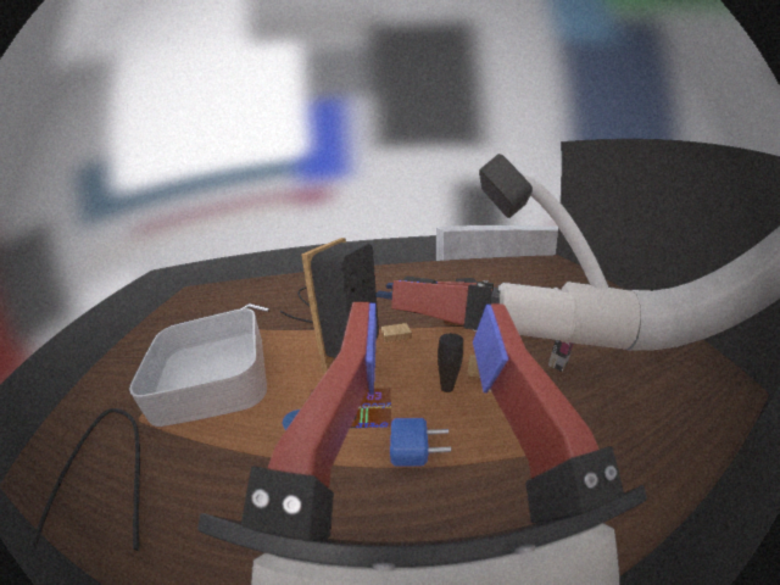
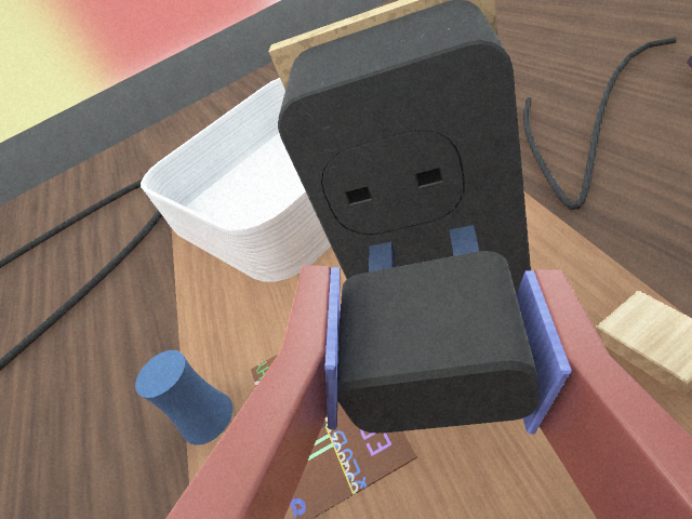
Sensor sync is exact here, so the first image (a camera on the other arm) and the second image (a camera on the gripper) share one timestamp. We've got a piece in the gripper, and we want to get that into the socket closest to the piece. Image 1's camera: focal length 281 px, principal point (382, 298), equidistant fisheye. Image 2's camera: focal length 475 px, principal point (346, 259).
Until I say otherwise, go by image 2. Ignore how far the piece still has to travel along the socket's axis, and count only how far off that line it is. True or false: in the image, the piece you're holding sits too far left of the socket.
False

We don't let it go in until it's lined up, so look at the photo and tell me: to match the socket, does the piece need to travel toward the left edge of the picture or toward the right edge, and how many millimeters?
Toward the left edge, 6.2 mm

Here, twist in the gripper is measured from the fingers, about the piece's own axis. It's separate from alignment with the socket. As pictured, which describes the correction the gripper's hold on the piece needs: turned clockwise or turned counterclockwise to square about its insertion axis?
It needs to be turned clockwise.

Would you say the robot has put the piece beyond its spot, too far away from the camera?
Yes

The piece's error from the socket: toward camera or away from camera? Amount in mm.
Away from camera, 2.8 mm.

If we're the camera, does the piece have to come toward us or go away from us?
toward us

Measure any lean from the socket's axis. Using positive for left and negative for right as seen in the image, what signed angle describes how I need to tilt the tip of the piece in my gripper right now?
2.0°

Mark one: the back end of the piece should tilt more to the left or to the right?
right

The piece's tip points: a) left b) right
b
